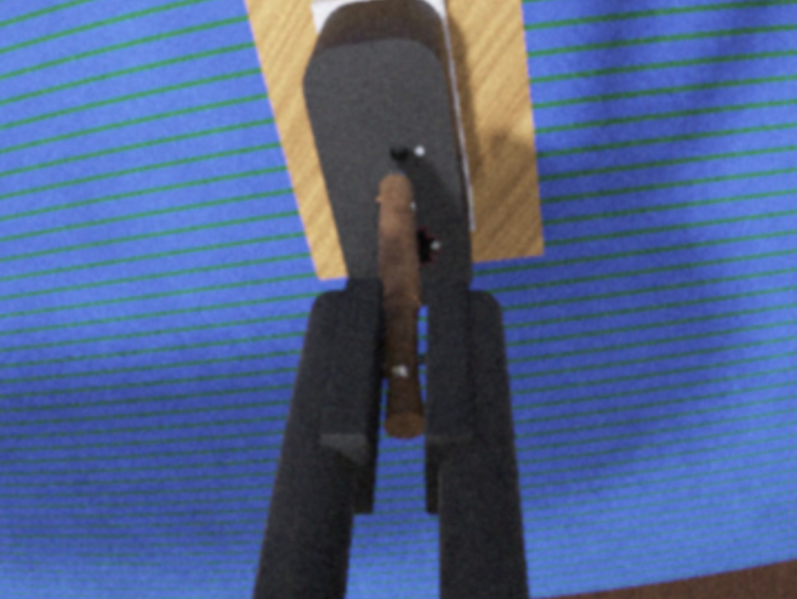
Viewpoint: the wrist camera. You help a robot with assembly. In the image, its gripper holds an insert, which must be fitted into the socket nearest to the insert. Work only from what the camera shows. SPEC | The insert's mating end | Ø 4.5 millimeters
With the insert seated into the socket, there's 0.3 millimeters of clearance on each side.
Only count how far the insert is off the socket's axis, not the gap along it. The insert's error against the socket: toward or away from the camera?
Toward
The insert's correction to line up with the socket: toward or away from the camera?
Away
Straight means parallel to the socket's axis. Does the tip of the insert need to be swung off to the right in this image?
Yes.
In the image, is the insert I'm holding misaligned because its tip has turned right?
No
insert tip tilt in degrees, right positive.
-4
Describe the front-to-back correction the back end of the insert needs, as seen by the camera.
Leaning toward the camera
